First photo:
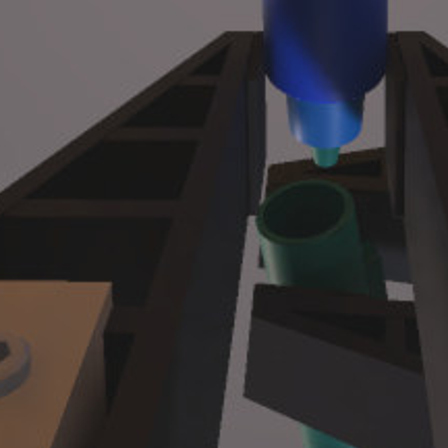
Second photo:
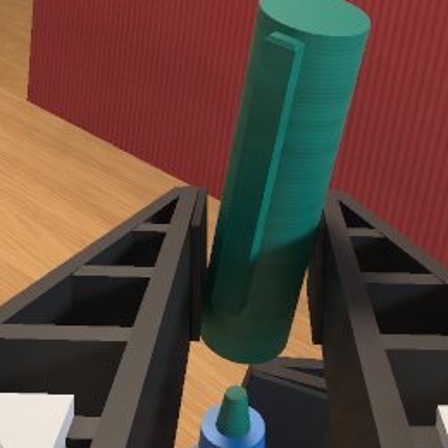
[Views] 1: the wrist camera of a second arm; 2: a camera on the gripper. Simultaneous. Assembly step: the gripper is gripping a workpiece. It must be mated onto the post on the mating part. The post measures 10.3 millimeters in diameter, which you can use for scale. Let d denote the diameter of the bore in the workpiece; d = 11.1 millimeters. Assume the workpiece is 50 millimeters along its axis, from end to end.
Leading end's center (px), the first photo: [304, 209]
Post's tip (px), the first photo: [325, 158]
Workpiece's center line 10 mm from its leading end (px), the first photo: [316, 270]
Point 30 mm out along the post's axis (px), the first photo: [325, 323]
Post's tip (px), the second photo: [236, 392]
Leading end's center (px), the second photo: [242, 329]
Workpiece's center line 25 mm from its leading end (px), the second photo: [275, 187]
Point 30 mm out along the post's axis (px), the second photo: [253, 203]
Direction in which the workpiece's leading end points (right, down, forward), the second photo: [-0.17, 0.89, 0.42]
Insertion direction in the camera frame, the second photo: [-0.08, 0.96, 0.28]
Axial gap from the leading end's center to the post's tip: 9 mm
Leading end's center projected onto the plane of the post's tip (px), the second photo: [238, 379]
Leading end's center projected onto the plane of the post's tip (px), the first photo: [303, 159]

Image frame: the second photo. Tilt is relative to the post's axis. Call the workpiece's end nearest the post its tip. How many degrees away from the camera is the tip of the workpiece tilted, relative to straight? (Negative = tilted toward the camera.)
9°

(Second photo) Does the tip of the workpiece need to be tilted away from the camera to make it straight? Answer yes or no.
no

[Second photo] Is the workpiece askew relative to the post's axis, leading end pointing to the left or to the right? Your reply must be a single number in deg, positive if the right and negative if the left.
-6

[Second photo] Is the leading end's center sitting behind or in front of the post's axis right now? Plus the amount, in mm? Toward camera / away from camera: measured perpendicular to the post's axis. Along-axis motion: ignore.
3 mm behind

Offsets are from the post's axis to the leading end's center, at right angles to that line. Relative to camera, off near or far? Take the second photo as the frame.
Far
